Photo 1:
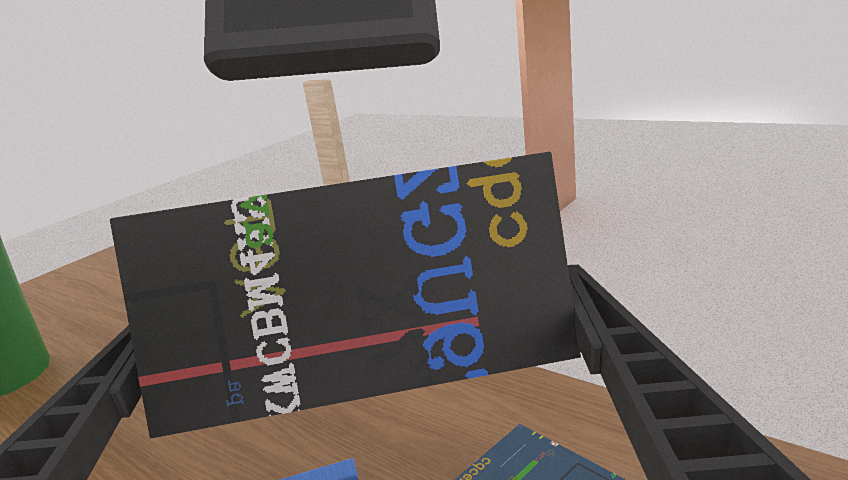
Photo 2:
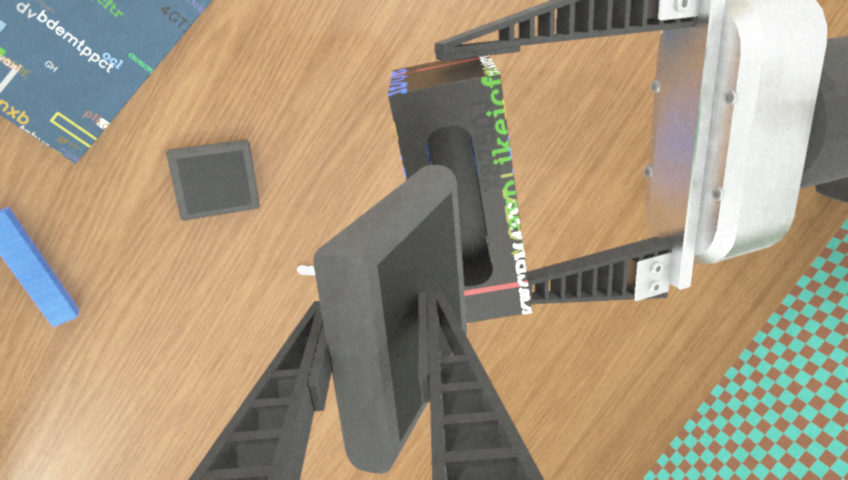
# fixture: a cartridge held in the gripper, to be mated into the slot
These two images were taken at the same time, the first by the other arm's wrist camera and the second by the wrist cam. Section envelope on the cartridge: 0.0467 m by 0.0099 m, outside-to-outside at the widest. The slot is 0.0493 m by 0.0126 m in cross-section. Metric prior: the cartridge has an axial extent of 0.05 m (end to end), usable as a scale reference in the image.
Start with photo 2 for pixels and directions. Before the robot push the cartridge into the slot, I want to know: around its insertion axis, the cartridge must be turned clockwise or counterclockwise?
Counterclockwise
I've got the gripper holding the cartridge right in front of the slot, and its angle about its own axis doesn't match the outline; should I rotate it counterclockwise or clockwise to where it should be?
Rotate it 5.0° counterclockwise.
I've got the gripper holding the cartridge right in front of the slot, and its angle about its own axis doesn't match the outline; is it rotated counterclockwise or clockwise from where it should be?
It's rotated 5.0° clockwise from where it should be.
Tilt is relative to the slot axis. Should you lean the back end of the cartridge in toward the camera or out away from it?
away
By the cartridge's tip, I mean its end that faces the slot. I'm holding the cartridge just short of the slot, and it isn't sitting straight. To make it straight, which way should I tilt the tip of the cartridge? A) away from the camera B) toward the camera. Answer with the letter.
B
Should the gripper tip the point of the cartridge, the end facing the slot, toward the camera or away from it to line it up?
Toward the camera
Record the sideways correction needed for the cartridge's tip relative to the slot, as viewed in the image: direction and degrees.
Left, 20.4°
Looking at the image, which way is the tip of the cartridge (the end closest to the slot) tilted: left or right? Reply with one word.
right
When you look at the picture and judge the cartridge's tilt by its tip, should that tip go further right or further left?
The tip should go further left.
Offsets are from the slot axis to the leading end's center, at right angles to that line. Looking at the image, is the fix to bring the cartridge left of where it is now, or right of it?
The fix is to bring it right.
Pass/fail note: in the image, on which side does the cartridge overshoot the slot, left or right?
Left
